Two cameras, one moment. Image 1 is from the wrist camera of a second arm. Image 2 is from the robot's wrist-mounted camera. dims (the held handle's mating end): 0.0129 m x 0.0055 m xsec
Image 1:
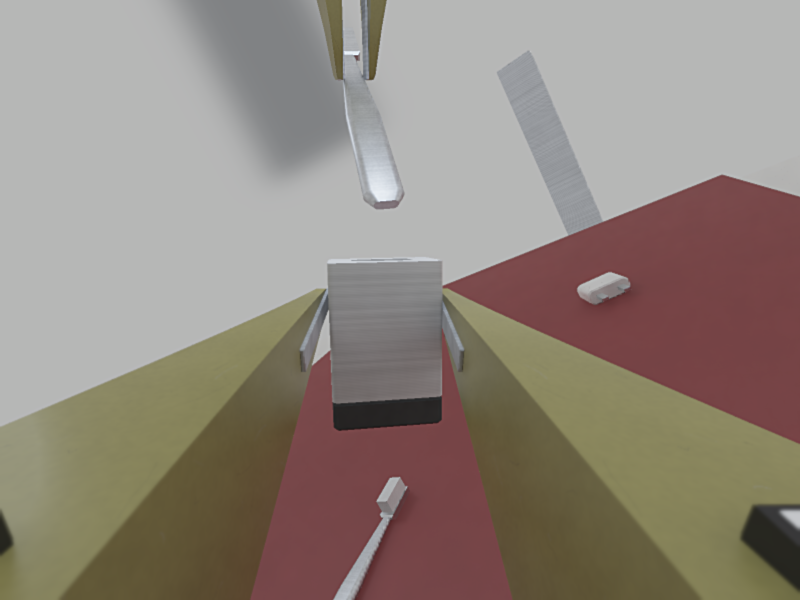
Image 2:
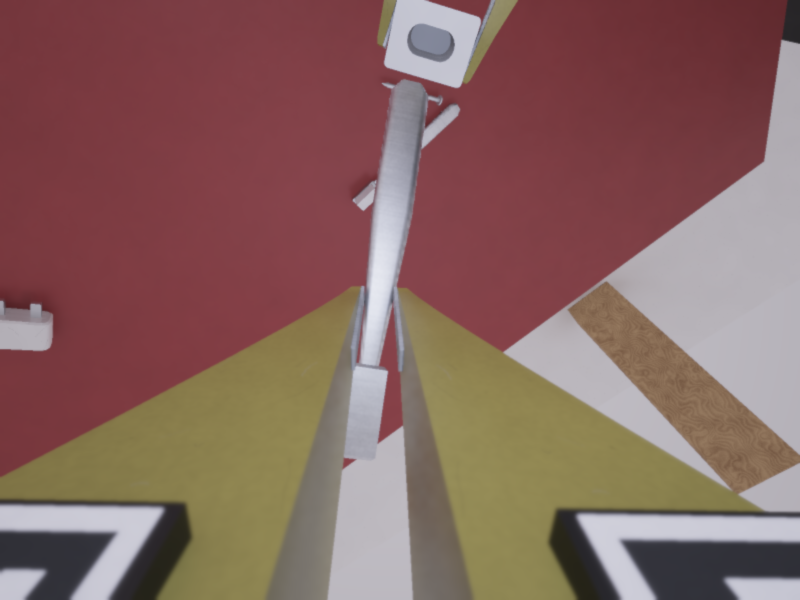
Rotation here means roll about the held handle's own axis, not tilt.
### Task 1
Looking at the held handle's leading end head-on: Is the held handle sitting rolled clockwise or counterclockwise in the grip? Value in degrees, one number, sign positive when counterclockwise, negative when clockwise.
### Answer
+6
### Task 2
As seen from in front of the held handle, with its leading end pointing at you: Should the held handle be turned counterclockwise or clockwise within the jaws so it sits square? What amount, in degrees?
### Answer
6° clockwise
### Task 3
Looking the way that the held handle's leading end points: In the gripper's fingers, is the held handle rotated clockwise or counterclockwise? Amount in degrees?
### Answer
6° clockwise
